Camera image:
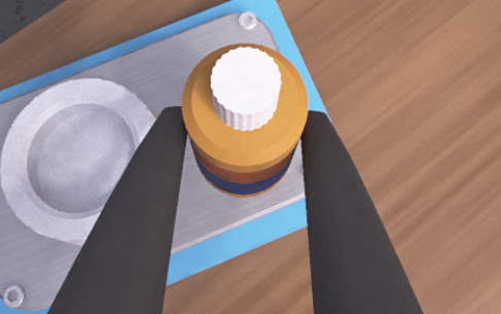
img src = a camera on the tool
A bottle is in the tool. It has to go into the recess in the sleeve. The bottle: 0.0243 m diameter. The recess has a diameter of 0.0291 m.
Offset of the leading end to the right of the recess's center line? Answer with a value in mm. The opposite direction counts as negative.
43.7
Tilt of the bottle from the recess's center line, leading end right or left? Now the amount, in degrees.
Left, 5.4°
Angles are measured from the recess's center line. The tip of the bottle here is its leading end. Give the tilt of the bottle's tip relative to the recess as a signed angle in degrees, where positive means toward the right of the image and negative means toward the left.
-5.4°
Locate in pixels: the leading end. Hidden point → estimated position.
(243, 148)
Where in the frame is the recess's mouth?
(78, 155)
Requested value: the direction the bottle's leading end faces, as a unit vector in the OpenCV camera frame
[-0.02, 0.39, 0.92]
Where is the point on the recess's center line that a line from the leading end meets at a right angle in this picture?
(72, 150)
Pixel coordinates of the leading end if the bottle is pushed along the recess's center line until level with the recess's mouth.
(245, 153)
